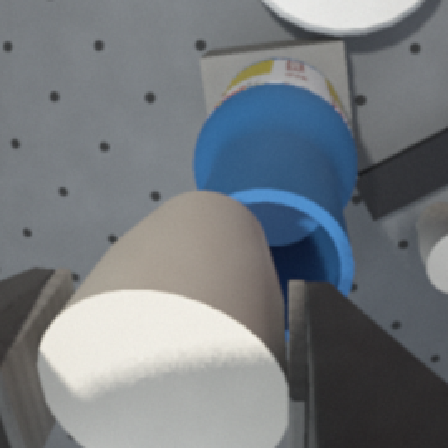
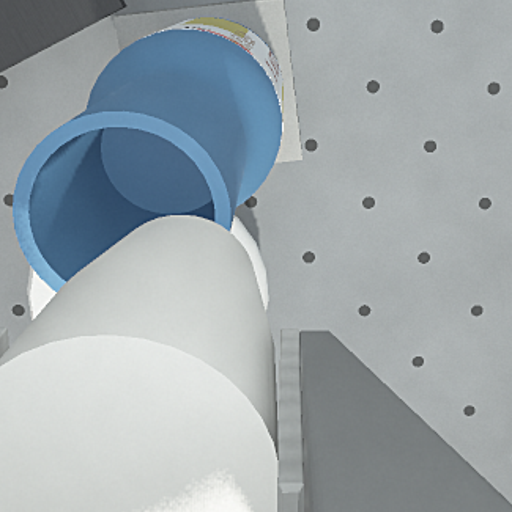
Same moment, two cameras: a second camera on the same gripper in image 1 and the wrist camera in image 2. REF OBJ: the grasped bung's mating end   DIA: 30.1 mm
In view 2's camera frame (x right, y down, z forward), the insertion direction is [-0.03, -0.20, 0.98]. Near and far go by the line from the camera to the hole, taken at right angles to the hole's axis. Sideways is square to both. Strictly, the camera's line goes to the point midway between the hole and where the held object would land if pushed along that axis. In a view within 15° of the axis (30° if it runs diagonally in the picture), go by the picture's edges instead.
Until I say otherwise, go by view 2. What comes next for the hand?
Move the grasped bung 13.4 mm to the left and 2.8 mm toward the viewer. Then guide it straight in.
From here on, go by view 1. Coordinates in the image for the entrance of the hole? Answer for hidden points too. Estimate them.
(265, 271)
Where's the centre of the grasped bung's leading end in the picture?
(205, 248)
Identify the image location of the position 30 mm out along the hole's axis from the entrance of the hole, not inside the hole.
(257, 360)
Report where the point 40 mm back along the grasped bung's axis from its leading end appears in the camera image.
(164, 384)
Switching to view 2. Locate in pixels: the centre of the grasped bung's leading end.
(182, 284)
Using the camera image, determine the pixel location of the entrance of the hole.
(122, 216)
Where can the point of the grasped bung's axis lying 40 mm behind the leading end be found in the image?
(120, 464)
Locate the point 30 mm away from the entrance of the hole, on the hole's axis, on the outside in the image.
(62, 303)
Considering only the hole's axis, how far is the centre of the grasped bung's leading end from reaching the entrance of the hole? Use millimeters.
7.3 mm
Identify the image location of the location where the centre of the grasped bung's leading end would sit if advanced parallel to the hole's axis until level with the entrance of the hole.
(189, 264)
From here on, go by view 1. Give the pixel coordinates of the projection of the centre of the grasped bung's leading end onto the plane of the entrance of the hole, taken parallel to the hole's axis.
(210, 232)
